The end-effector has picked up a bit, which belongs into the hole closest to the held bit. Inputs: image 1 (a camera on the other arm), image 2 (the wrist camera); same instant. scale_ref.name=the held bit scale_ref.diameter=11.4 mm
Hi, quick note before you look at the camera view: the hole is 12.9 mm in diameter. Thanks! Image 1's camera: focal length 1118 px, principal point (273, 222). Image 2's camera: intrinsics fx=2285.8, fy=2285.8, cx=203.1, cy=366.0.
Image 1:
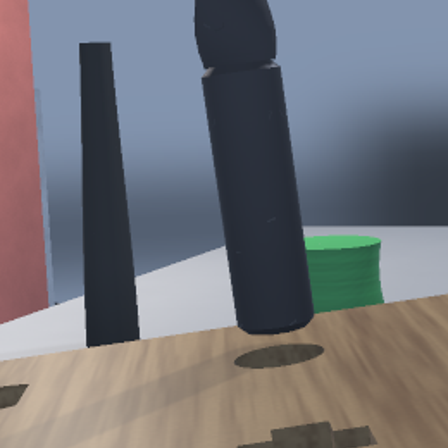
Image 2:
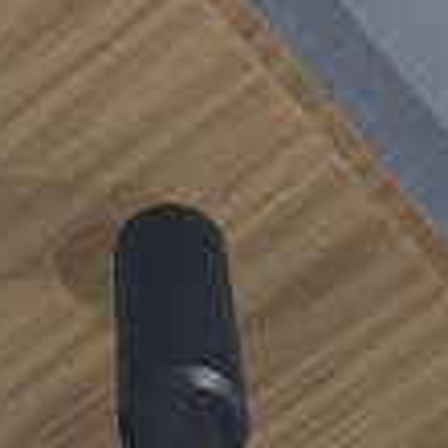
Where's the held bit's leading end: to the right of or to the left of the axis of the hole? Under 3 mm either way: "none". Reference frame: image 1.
none

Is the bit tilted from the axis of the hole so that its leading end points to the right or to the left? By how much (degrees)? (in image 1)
0°

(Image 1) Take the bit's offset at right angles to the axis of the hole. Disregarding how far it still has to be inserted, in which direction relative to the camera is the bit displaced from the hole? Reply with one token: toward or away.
away

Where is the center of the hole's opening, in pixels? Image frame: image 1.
(279, 355)

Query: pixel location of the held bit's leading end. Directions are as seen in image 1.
(277, 327)

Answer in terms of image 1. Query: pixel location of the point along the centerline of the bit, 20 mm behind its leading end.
(257, 192)

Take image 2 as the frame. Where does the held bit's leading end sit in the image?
(169, 251)

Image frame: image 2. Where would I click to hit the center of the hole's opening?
(114, 277)

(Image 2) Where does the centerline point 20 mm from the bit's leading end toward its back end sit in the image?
(176, 338)

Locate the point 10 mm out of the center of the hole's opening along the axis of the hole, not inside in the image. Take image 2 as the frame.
(115, 318)

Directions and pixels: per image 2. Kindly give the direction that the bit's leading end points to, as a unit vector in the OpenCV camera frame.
[-0.05, -0.45, 0.89]

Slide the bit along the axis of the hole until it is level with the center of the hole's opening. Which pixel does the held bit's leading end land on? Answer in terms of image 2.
(169, 241)

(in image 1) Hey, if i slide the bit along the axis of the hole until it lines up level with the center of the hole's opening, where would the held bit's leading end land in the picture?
(279, 344)
